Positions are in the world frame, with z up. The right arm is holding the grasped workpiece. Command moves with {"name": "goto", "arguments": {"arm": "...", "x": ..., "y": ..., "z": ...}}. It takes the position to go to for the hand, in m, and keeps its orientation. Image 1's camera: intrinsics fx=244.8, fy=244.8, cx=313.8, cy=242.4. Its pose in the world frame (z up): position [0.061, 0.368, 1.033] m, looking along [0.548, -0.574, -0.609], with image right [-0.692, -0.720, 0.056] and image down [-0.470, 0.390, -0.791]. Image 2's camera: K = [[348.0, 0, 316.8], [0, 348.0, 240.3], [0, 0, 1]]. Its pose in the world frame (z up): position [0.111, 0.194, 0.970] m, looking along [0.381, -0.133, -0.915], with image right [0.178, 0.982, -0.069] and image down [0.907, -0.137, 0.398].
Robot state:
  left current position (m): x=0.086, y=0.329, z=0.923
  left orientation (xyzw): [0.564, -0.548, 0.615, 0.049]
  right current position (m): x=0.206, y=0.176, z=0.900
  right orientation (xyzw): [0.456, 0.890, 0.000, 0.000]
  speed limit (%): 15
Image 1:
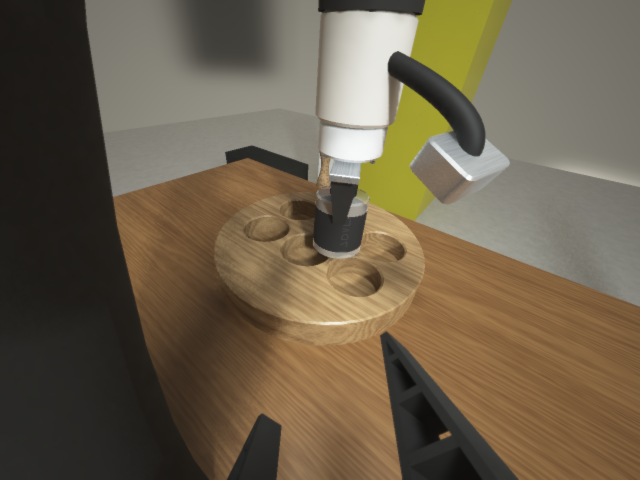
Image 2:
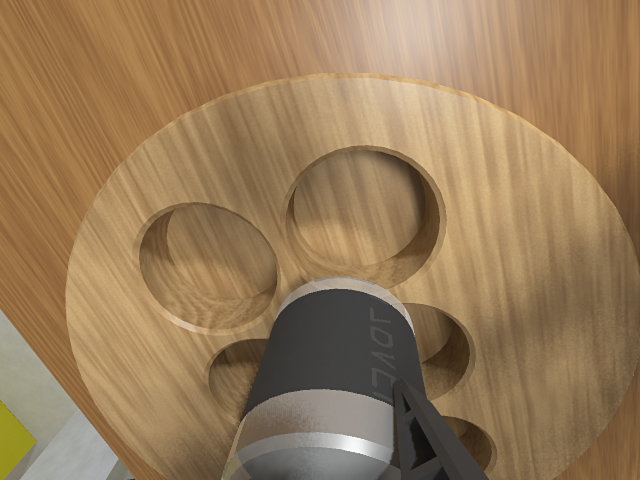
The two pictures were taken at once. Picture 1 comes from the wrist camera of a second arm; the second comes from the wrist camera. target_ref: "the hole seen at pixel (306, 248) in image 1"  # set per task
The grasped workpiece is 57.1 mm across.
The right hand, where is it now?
x=0.206, y=0.176, z=0.900
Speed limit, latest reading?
15%
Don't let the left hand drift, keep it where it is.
{"name": "goto", "arguments": {"arm": "left", "x": 0.086, "y": 0.329, "z": 0.923}}
